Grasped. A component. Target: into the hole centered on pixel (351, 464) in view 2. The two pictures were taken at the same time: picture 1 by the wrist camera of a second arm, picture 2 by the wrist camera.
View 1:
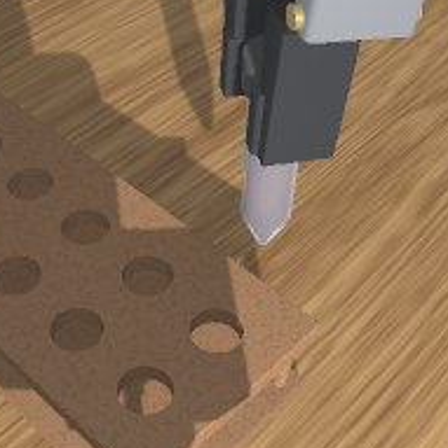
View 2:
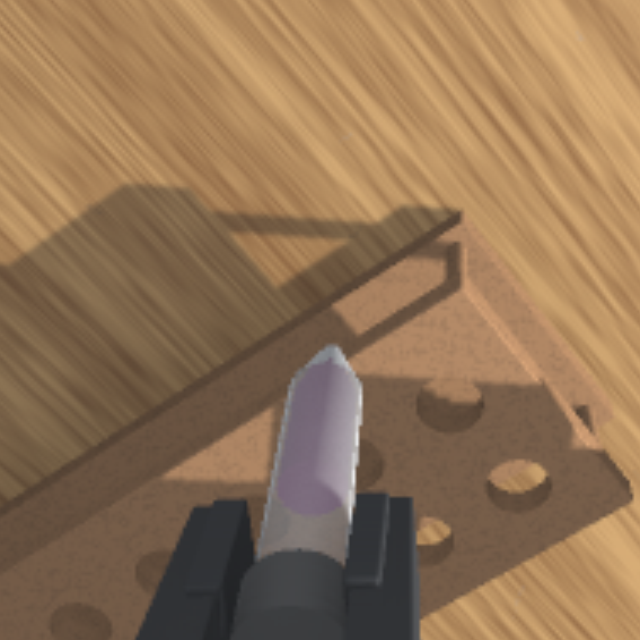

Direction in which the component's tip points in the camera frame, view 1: [0.08, 0.56, 0.82]
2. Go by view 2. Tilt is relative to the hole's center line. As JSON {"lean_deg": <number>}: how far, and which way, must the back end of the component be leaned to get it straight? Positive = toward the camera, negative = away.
{"lean_deg": 2}
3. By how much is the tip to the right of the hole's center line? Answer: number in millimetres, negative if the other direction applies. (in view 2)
-8
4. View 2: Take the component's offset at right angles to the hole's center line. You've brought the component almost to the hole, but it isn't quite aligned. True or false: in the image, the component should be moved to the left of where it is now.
False
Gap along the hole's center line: 7 mm
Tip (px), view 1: (262,240)
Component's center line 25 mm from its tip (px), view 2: (319,441)
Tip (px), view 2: (331,352)
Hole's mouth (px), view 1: (147,275)
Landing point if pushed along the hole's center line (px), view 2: (335,332)
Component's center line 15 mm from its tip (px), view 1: (266,204)
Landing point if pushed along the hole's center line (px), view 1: (260,255)
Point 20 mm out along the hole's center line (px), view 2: (340,534)
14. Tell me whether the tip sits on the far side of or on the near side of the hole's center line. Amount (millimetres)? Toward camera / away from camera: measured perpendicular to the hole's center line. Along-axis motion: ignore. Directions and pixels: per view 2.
Near side, 32 mm
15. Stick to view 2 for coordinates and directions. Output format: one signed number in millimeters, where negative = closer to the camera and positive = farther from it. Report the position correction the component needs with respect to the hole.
32
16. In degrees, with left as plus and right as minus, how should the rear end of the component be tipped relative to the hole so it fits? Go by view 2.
+3°
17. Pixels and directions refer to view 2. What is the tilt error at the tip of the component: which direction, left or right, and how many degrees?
Left, 3°
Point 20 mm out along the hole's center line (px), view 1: (146,227)
